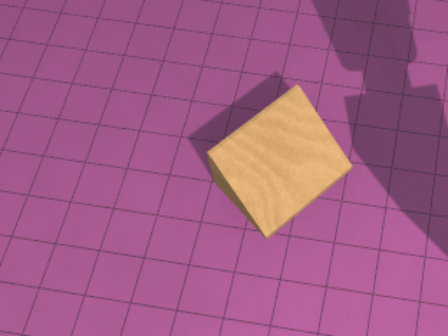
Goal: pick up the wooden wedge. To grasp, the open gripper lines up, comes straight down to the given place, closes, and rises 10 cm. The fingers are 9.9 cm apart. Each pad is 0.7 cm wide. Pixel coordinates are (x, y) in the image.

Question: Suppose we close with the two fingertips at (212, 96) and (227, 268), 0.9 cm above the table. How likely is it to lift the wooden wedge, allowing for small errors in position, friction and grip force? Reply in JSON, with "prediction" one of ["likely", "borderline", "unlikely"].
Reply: {"prediction": "unlikely"}
